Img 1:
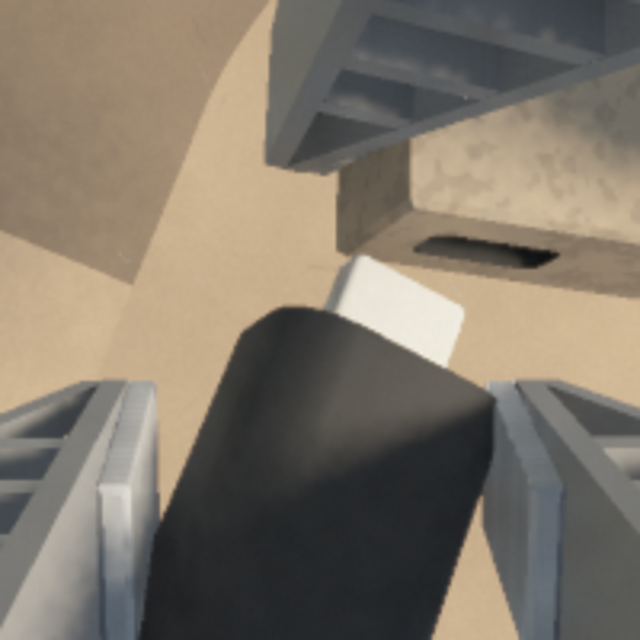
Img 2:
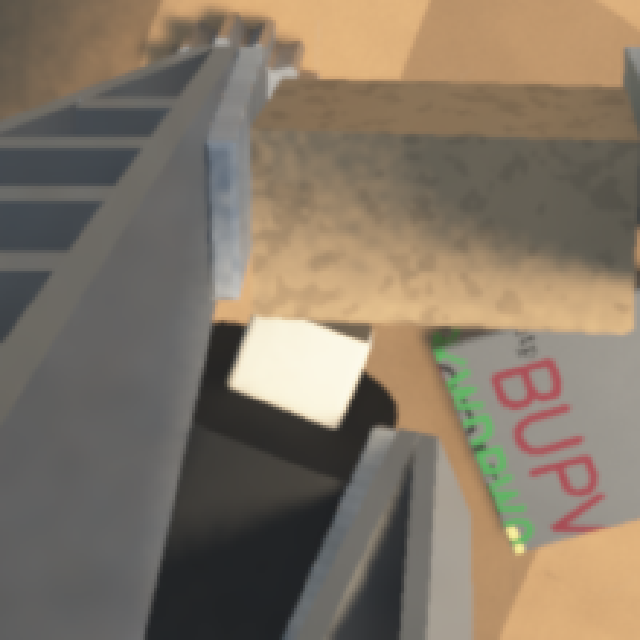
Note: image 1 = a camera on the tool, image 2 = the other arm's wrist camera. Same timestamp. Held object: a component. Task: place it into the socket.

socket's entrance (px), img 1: (486, 252)
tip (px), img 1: (403, 287)
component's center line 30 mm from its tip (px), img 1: (270, 635)
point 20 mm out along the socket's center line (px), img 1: (489, 494)
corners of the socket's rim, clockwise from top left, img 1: (406, 252), (436, 232), (567, 253), (533, 271)
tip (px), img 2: (317, 313)
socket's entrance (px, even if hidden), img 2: (394, 285)
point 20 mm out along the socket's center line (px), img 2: (393, 502)
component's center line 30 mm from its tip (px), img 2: (207, 596)
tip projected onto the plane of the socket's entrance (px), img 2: (317, 275)
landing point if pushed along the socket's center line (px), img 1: (403, 246)
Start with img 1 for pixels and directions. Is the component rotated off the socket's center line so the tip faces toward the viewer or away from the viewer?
away
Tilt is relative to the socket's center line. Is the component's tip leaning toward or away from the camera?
It's leaning away from the camera.
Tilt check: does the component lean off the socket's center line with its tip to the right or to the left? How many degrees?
right, 18.5°
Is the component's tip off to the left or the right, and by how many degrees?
The right, 18.5°
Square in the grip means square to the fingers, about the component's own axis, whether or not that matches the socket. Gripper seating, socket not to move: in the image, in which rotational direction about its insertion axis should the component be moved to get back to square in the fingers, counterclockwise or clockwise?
Counterclockwise
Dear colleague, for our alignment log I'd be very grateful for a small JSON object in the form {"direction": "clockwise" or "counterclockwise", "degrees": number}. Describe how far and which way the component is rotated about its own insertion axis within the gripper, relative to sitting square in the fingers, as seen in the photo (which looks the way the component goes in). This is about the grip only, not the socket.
{"direction": "clockwise", "degrees": 21.8}
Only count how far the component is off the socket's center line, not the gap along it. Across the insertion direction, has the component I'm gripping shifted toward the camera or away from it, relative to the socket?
It has shifted toward the camera.
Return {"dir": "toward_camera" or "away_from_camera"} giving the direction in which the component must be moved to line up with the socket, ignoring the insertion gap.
{"dir": "away_from_camera"}
